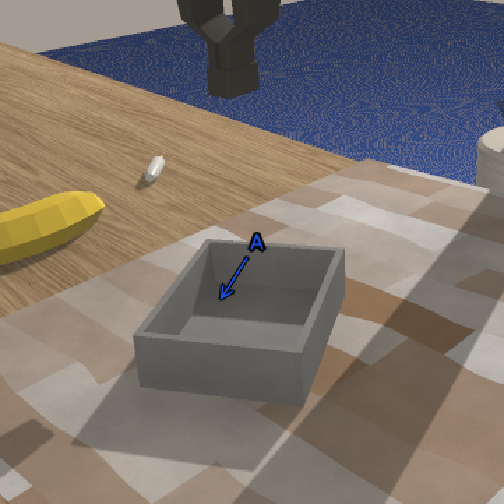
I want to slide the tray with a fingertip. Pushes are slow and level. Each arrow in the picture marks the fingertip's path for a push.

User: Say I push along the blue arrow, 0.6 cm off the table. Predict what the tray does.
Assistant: It slides, and turns counterclockwise by about 15° (seen from above).
